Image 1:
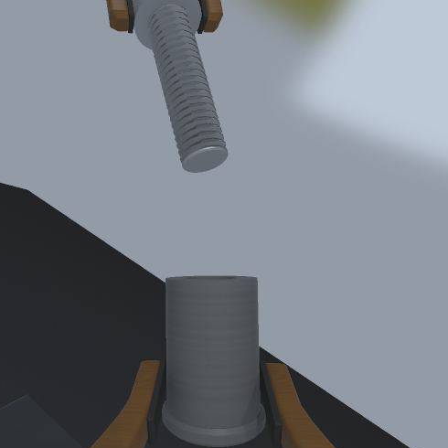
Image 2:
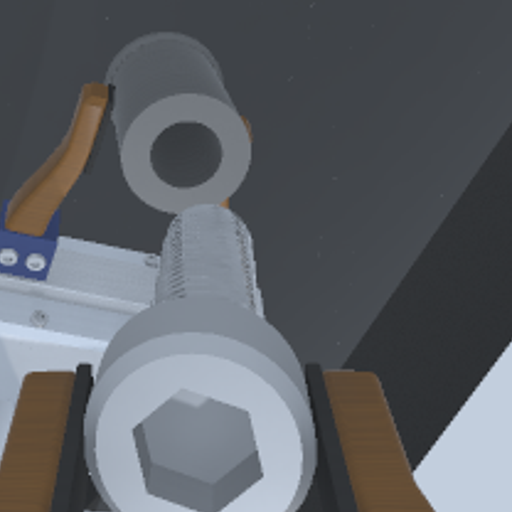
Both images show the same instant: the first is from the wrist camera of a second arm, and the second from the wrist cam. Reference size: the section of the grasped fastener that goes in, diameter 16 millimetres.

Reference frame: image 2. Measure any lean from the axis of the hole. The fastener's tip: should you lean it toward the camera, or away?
toward

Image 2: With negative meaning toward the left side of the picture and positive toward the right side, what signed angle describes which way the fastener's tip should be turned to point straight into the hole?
-7°

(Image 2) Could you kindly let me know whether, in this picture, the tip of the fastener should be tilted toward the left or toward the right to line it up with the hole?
The tip should be tilted toward the left.
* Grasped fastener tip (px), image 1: (205, 161)
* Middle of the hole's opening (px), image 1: (210, 277)
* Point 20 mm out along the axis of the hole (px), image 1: (210, 216)
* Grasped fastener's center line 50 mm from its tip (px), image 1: (171, 36)
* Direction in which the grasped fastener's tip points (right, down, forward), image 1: [0.22, 0.95, -0.20]
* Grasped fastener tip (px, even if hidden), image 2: (208, 244)
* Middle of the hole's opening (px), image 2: (186, 155)
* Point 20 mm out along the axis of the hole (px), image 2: (200, 196)
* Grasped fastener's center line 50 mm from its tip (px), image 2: (201, 374)
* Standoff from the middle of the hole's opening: 38 mm
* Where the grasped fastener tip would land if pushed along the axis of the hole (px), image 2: (179, 158)
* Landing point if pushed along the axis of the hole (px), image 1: (207, 278)
